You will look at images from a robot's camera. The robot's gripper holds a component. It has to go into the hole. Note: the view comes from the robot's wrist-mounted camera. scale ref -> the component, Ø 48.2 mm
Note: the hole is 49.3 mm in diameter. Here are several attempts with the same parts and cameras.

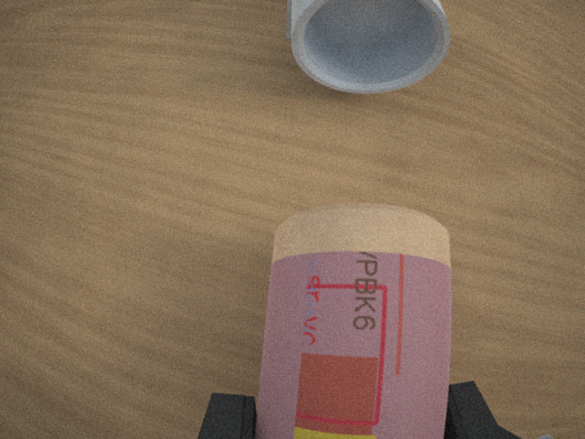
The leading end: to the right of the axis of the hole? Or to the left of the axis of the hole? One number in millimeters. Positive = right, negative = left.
-9
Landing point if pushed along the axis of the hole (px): [348, 53]

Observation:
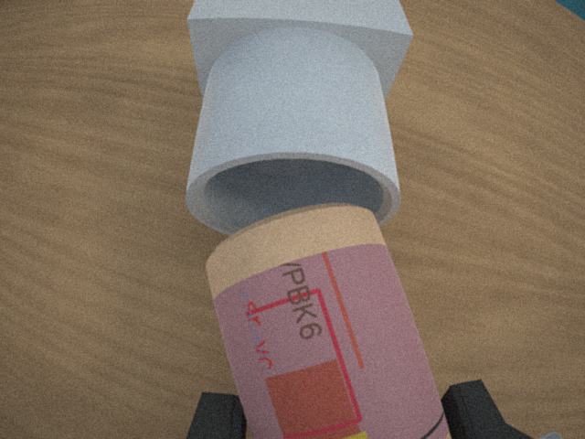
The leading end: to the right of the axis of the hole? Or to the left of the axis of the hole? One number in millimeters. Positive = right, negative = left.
-1
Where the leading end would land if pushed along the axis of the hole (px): [290, 219]

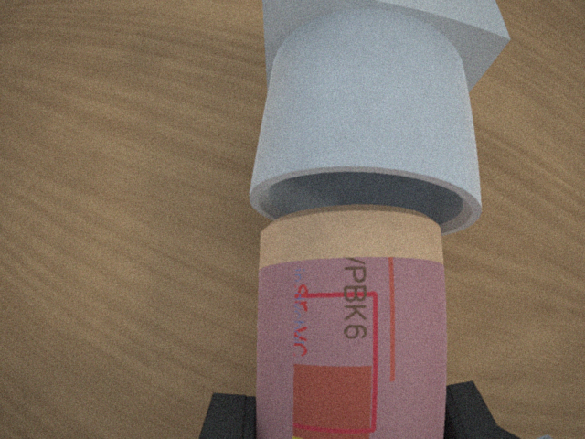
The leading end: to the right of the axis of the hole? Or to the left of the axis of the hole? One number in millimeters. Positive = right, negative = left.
-3
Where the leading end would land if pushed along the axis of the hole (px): [351, 222]

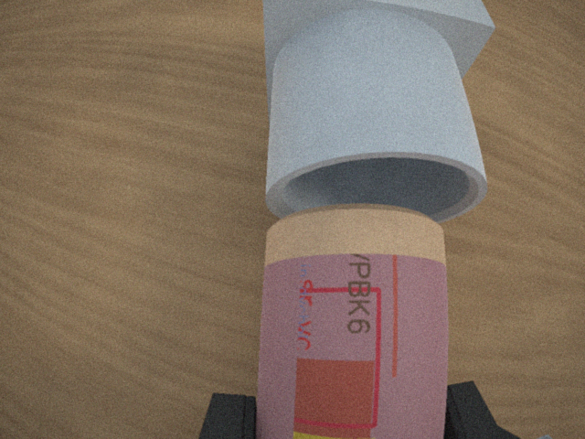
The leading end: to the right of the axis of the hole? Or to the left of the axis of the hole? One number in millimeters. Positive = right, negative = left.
-6
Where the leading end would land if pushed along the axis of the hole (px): [354, 214]

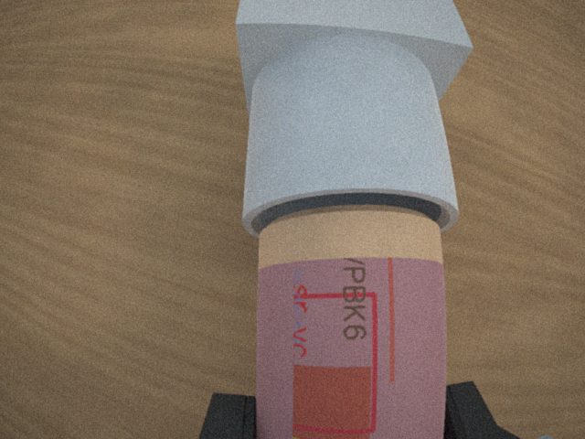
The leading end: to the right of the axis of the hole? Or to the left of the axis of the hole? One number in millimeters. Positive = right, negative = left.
0
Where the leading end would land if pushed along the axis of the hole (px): [349, 228]
